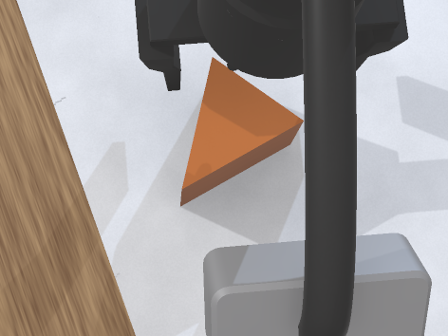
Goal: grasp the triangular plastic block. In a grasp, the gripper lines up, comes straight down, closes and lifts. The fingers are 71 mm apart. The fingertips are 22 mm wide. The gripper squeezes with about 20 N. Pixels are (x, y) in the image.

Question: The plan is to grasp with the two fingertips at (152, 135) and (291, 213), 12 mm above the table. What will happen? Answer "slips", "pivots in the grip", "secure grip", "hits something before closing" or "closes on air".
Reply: secure grip
